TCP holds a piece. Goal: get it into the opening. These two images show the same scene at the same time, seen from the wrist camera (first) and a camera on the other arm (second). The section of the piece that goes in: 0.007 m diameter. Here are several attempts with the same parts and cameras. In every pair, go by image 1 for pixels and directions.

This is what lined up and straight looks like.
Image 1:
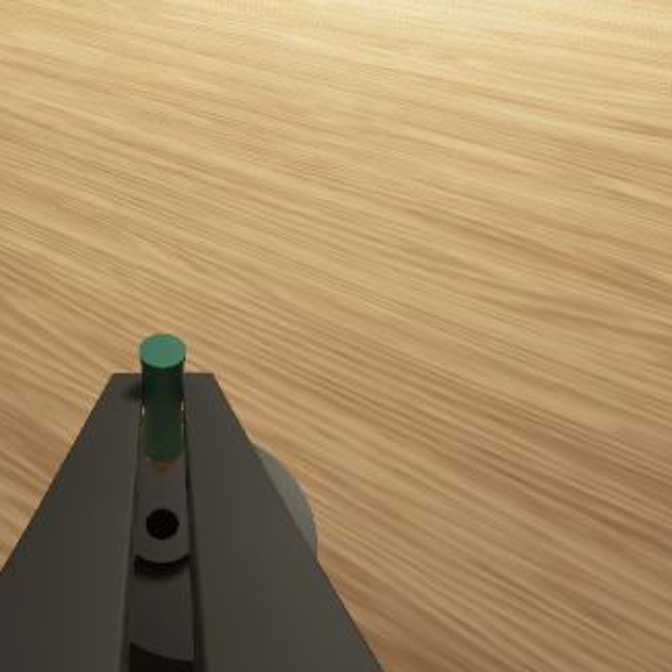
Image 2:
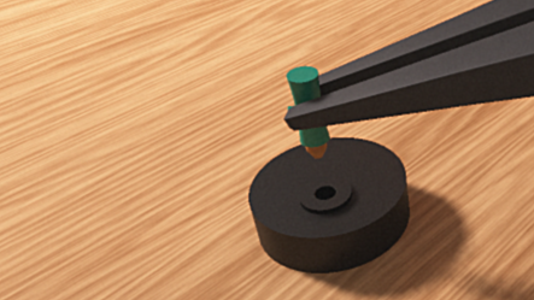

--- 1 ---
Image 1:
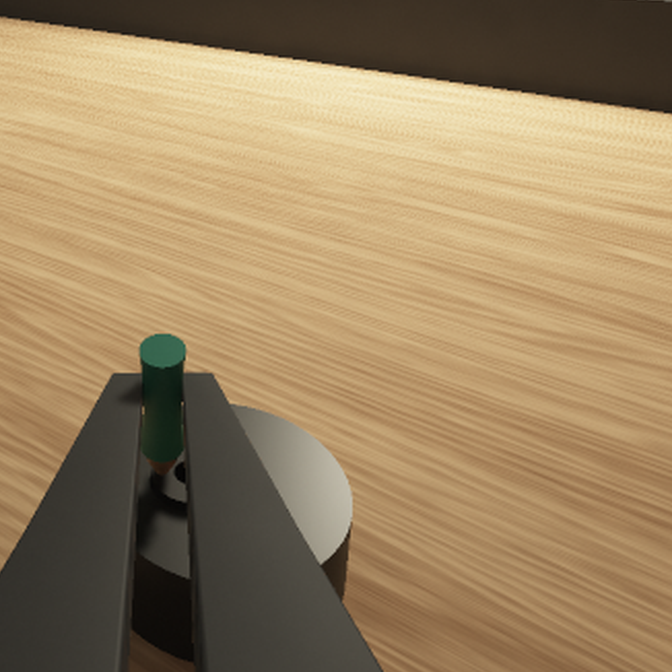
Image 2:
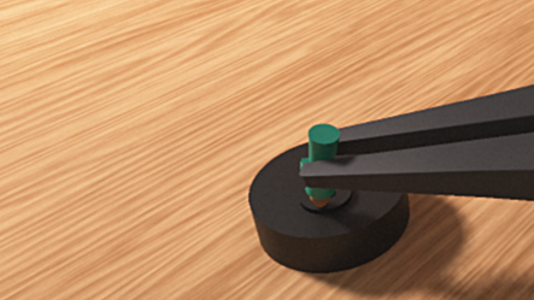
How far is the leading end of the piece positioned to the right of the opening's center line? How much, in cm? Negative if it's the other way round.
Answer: -0.65

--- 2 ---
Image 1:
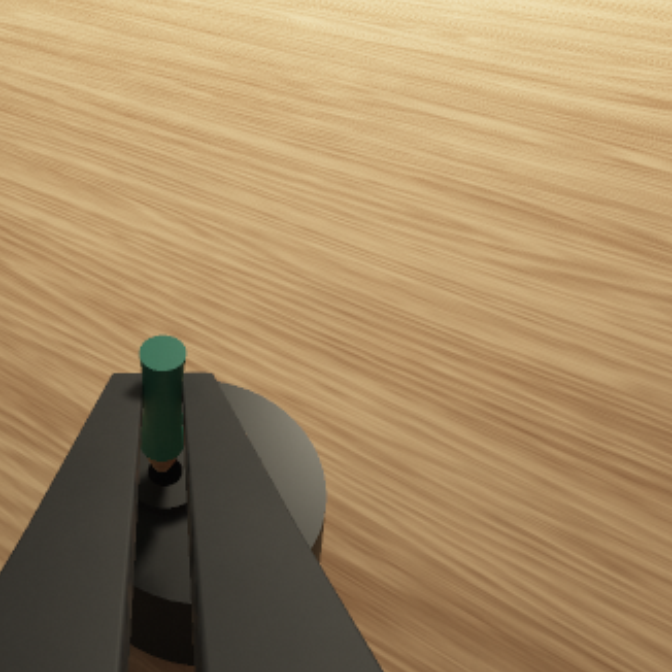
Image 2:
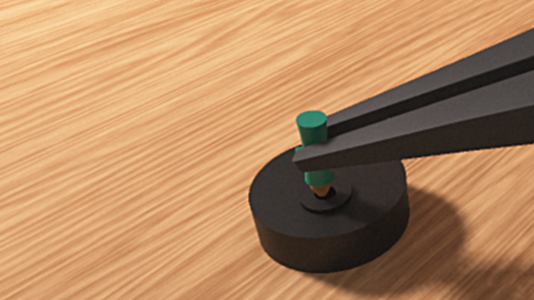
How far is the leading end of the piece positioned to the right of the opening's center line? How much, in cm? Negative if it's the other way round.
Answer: -0.07

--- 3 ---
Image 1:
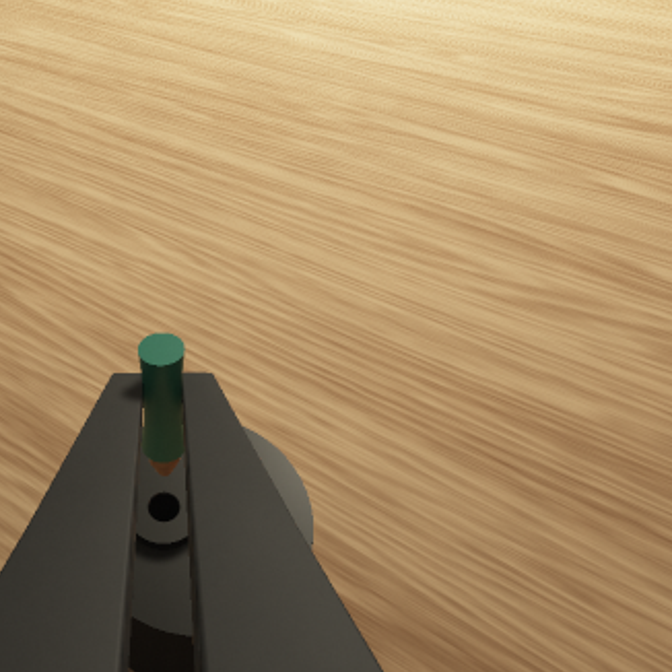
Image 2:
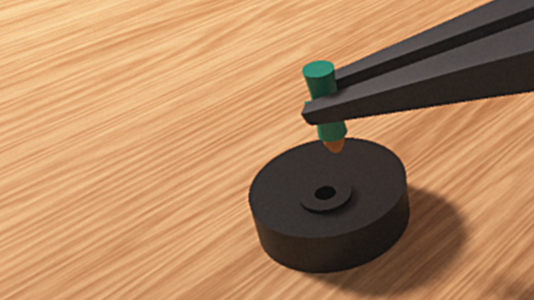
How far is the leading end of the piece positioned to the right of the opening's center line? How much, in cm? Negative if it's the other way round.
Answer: 0.02

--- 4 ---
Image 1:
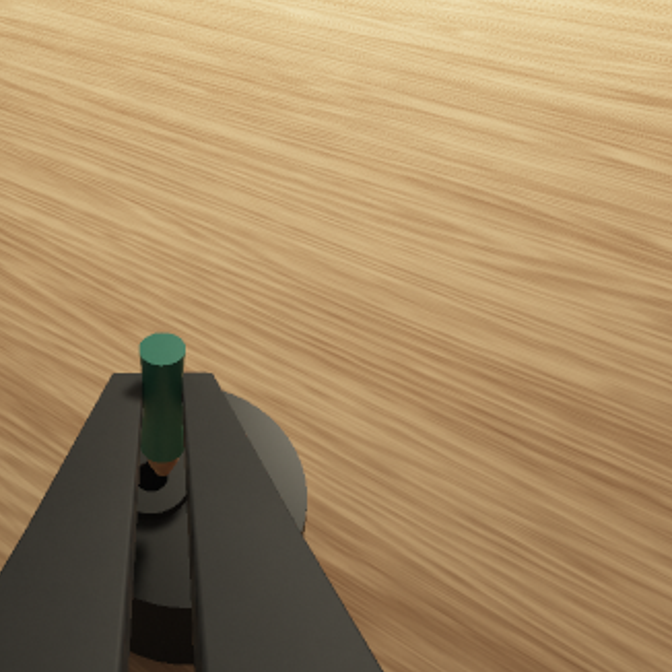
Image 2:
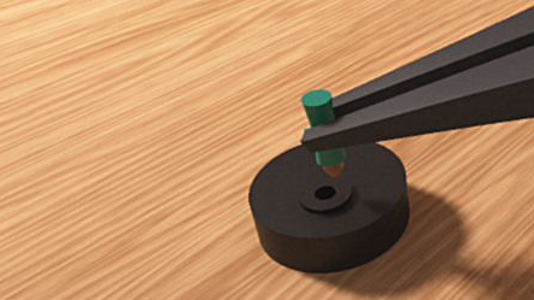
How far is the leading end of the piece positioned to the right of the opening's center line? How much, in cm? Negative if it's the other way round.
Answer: 0.26

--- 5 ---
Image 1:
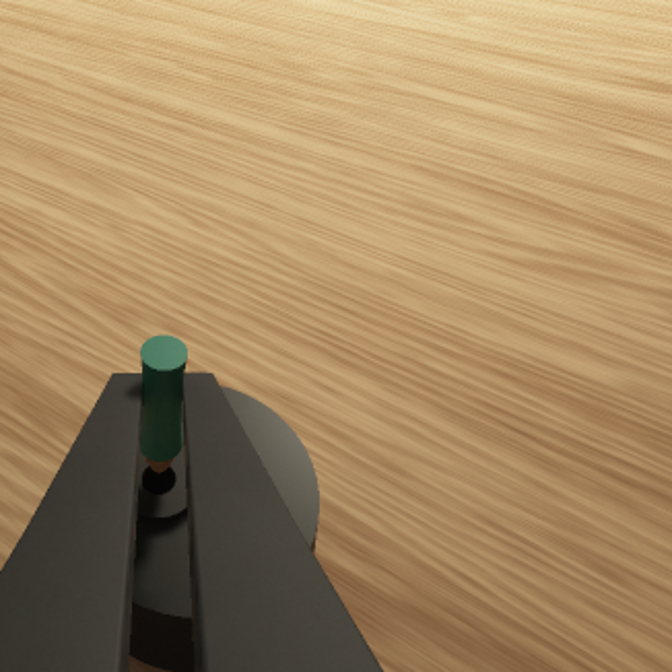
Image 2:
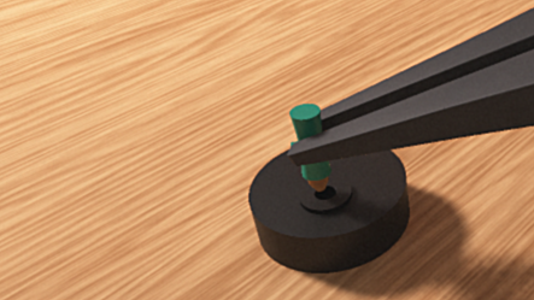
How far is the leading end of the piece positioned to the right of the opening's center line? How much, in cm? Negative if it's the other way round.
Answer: 0.01
